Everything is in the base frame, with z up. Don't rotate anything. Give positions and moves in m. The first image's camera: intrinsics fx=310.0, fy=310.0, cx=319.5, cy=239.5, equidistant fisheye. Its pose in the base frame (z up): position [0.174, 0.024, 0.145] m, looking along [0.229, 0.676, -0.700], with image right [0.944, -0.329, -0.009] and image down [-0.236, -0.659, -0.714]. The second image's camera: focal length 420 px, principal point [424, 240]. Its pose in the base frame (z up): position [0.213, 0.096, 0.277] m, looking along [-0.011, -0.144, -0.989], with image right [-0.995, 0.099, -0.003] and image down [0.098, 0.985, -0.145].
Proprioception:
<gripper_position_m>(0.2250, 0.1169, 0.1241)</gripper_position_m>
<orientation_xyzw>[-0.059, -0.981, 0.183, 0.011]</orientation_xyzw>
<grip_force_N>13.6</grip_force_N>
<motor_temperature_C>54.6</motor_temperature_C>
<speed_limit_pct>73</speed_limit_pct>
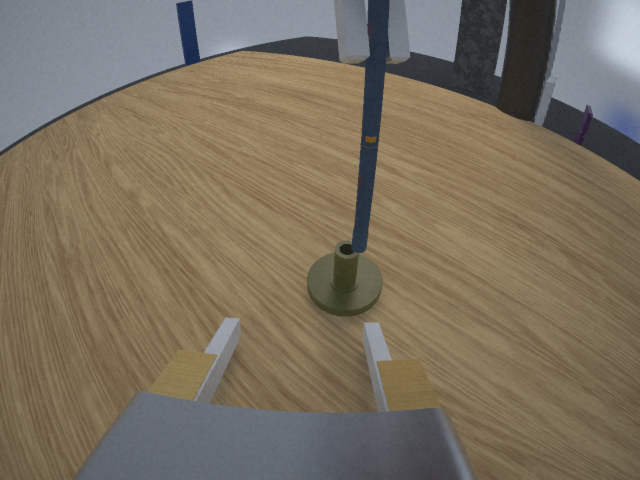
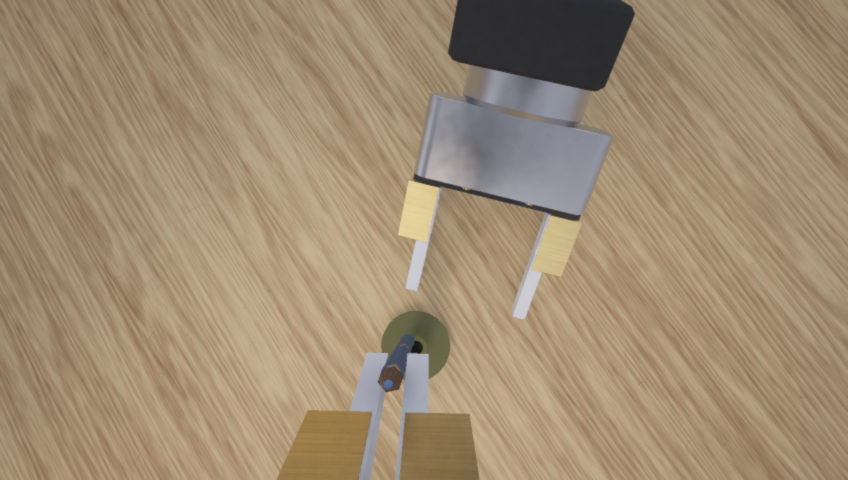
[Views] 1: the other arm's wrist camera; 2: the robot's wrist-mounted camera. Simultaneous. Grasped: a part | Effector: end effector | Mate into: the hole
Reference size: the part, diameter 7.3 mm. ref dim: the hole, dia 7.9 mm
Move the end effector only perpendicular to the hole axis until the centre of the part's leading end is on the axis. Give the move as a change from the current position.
(-0.0039, 0.0051, 0.0000)
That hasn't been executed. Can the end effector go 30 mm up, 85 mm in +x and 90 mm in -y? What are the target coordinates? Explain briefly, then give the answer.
Now at (0.2250, 0.1169, 0.1241)
Move by (0.0850, -0.0900, 0.0300)
x: 0.2250 + 0.0850 = 0.3100
y: 0.1169 - 0.0900 = 0.0269
z: 0.1241 + 0.0300 = 0.1541
Answer: (0.3100, 0.0269, 0.1541)
